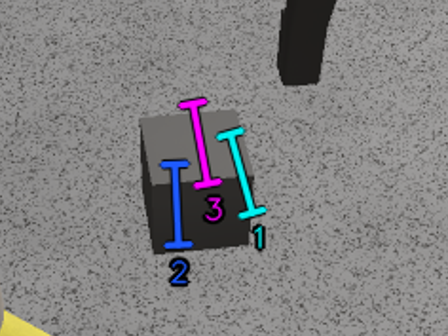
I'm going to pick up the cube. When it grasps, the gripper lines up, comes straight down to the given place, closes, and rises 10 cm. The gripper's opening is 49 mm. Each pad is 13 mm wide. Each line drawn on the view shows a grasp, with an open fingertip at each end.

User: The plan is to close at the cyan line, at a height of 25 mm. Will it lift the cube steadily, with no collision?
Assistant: Yes
